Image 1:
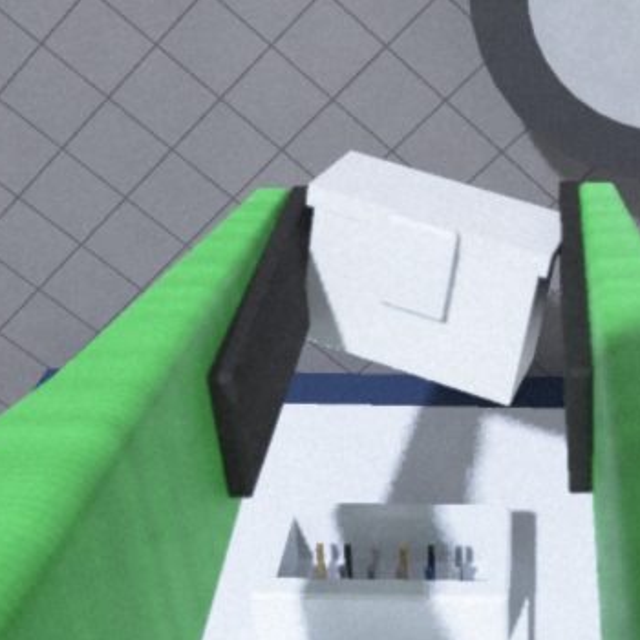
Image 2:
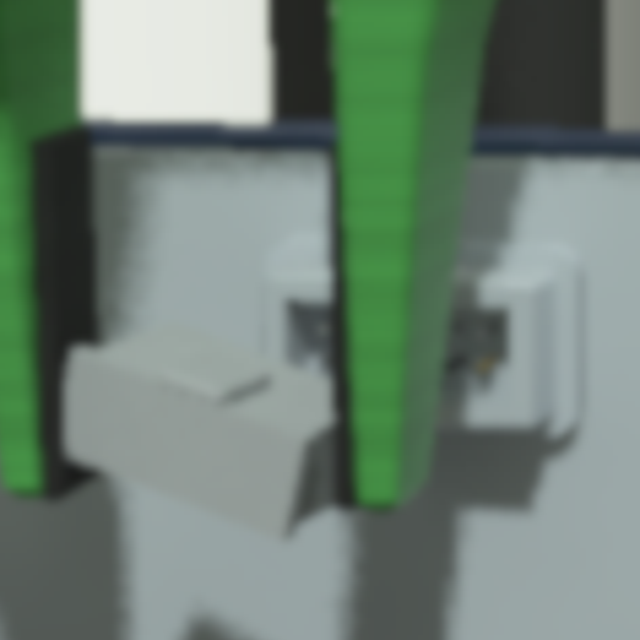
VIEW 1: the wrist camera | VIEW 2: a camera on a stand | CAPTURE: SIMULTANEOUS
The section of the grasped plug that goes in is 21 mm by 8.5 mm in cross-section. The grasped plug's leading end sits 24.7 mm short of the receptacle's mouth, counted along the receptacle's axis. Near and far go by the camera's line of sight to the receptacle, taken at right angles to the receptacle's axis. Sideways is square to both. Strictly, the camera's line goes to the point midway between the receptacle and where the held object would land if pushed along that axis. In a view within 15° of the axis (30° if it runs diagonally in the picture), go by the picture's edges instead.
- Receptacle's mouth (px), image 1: x=386, y=546
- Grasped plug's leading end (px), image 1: x=418, y=349
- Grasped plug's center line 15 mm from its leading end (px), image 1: x=442, y=212
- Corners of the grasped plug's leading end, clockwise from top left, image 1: x=337, y=297, x=532, y=360, x=508, y=407, x=298, y=338
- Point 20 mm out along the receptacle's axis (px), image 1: x=378, y=392
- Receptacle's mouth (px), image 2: x=396, y=352
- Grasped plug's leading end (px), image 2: x=270, y=405
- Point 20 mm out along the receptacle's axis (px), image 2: x=330, y=391
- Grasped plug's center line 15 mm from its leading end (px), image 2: x=184, y=442
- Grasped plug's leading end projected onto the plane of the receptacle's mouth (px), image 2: x=355, y=356
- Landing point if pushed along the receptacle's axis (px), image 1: x=424, y=543
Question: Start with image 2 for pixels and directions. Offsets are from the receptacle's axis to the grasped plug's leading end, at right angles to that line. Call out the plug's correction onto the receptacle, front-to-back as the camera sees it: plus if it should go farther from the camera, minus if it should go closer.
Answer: -4 mm
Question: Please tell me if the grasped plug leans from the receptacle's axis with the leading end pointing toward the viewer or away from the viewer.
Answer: Toward
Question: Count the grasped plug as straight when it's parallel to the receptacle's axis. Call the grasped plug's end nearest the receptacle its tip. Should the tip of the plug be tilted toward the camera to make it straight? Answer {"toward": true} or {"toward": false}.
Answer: {"toward": false}
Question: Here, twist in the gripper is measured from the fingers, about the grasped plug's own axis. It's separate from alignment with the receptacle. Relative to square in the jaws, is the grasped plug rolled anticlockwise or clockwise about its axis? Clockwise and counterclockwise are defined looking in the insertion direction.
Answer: Clockwise
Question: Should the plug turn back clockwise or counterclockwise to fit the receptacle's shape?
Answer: counterclockwise
